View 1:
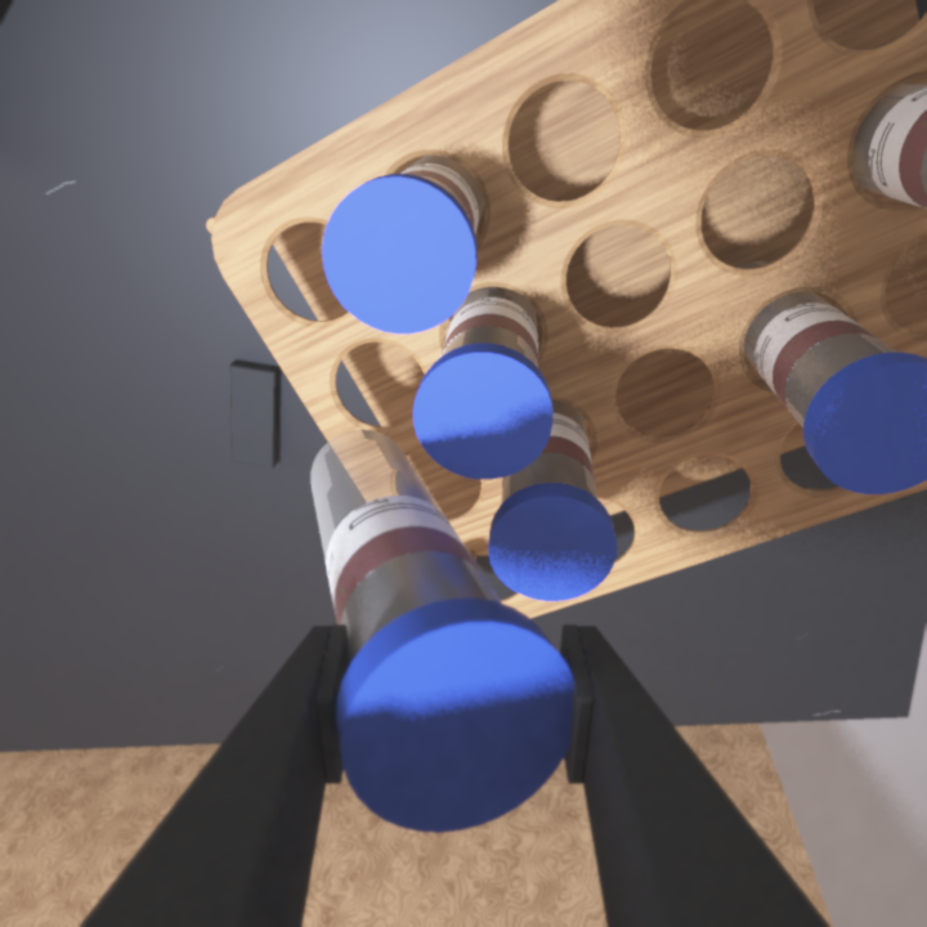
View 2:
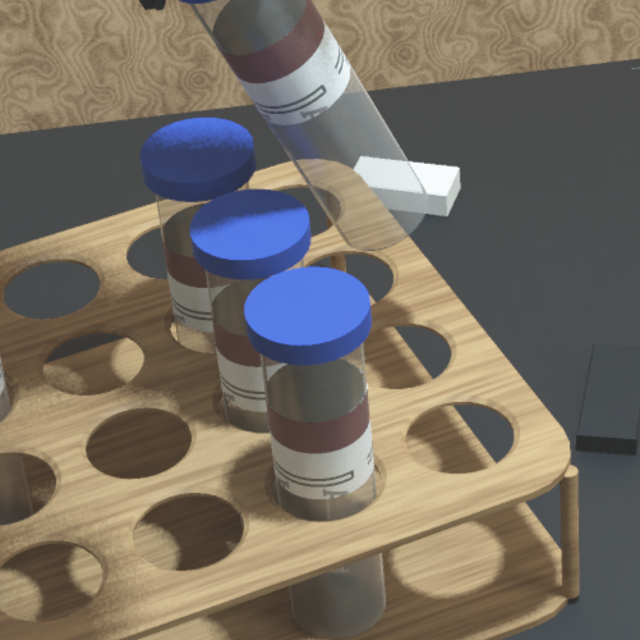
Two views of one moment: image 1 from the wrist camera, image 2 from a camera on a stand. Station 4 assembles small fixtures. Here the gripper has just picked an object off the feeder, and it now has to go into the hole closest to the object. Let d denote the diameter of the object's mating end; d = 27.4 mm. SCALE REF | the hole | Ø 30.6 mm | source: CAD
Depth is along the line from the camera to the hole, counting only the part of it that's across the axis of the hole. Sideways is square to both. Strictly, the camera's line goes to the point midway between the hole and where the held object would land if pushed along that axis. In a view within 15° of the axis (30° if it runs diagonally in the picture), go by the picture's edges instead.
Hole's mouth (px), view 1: (380, 387)
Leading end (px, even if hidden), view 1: (360, 475)
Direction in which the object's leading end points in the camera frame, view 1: [-0.25, -0.28, 0.93]
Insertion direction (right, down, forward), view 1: [0.09, -0.47, 0.88]
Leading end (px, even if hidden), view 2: (385, 215)
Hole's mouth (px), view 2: (399, 352)
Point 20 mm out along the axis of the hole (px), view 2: (395, 298)
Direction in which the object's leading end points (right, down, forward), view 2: [0.43, 0.59, 0.68]
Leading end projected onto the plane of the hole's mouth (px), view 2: (394, 333)
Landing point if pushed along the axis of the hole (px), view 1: (386, 412)
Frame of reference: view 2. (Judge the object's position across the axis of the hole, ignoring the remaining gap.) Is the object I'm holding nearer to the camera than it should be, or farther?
It's farther than it should be.
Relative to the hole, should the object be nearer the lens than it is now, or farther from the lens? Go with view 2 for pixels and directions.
Nearer
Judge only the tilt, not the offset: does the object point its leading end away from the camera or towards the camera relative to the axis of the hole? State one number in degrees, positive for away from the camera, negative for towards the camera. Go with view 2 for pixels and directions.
9.3
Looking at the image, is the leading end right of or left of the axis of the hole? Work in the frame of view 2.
Left
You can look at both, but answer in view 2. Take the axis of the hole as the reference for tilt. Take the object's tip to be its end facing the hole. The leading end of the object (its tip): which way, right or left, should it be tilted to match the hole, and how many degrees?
Left, 20.3°
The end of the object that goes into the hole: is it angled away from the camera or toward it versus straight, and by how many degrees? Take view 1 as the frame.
Away from the camera, 18.2°
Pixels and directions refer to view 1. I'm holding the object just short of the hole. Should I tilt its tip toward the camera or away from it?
Toward the camera.
